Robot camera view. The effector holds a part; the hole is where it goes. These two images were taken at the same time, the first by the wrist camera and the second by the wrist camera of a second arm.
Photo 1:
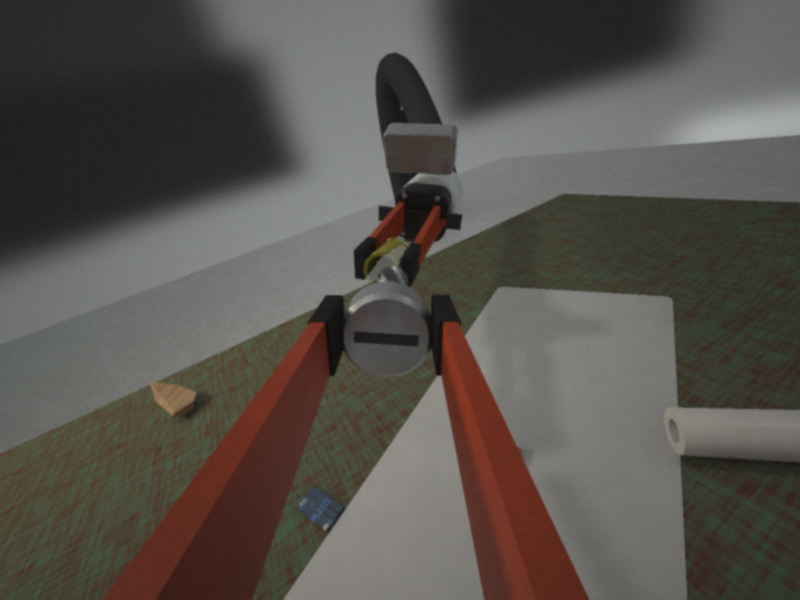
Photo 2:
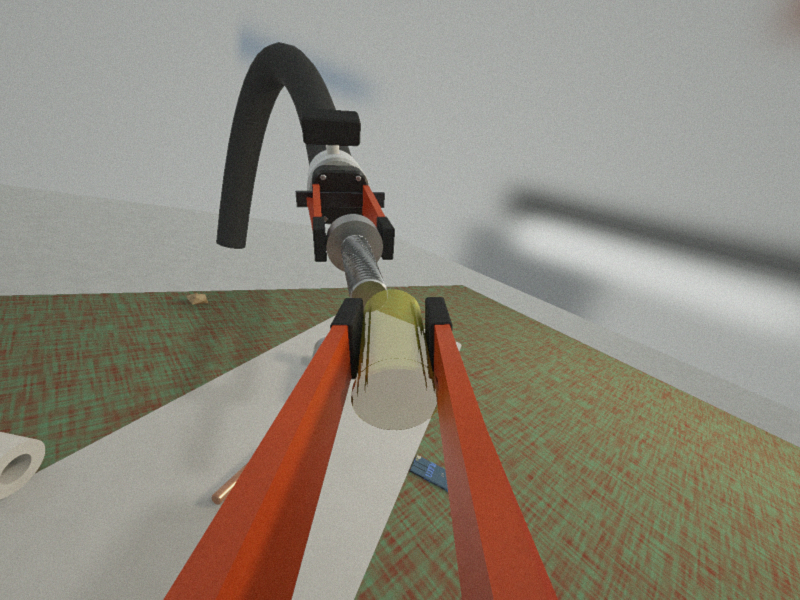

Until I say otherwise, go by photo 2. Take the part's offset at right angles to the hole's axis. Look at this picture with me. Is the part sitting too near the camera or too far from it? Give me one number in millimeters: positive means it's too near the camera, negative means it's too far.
-0.8 mm
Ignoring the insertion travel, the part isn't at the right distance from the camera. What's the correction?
Bring it closer to the camera.
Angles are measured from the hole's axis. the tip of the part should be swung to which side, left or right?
left
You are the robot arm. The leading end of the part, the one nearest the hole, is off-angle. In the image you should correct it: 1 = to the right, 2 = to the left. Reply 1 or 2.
2
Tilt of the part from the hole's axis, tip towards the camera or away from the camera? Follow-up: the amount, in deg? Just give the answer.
Away, 1°
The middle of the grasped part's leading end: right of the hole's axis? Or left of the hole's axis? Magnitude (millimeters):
Left, 10.8 mm
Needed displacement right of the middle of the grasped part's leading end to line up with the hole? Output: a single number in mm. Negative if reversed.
10.8
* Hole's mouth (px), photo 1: (381,270)
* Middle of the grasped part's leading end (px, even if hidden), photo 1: (392,280)
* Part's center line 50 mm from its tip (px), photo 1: (389,308)
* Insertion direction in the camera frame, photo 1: [0.18, -0.34, 0.92]
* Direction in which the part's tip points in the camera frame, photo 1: [0.00, -0.34, 0.94]
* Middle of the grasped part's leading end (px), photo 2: (369,296)
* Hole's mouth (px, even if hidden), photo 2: (392,314)
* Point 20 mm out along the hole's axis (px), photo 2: (390,292)
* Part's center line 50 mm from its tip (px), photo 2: (358,257)
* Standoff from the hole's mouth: 17.2 mm
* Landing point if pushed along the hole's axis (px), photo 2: (368,315)
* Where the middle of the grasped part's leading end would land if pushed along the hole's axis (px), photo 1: (397,272)
